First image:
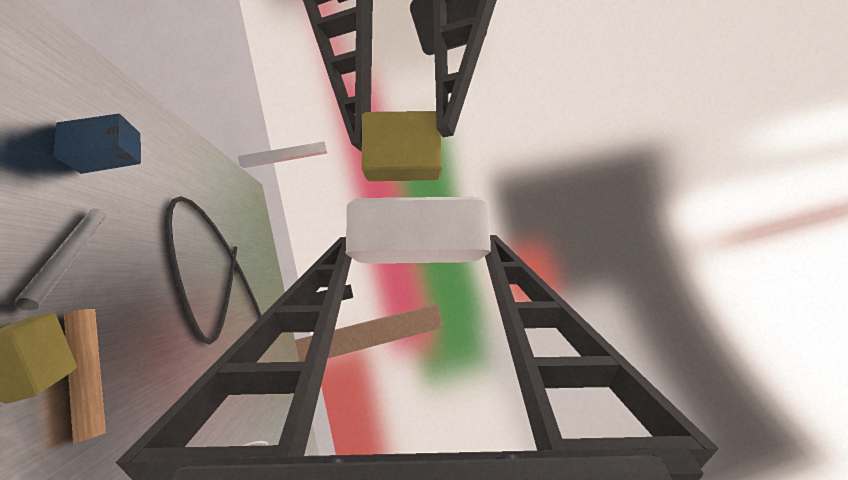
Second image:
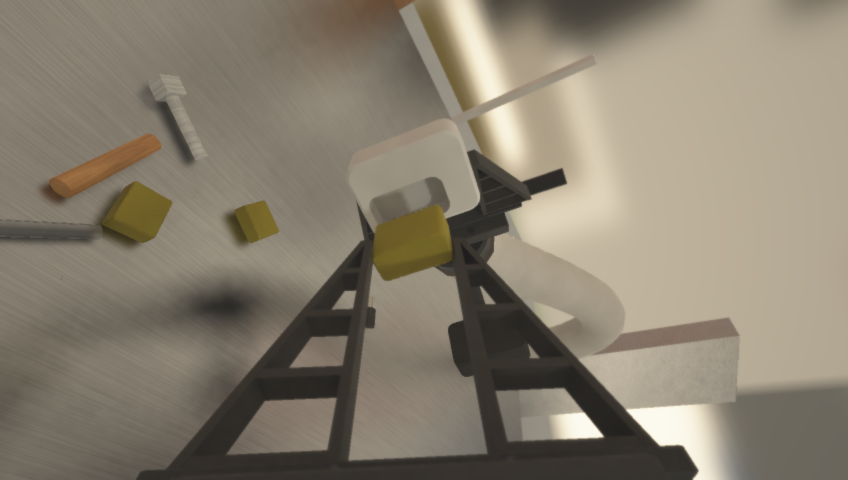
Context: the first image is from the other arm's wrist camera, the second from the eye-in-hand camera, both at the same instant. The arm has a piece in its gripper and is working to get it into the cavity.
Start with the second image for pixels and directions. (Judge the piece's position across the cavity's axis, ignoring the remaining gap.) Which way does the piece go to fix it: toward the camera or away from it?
Toward the camera, 5.5 mm.
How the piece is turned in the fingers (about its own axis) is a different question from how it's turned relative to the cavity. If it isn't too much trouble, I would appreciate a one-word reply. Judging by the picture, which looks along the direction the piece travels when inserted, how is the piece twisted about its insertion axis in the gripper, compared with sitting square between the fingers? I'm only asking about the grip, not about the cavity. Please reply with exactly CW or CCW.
CCW
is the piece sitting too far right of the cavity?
yes
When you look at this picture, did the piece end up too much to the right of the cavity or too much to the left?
right
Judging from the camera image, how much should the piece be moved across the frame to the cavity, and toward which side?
1.0 mm toward the left
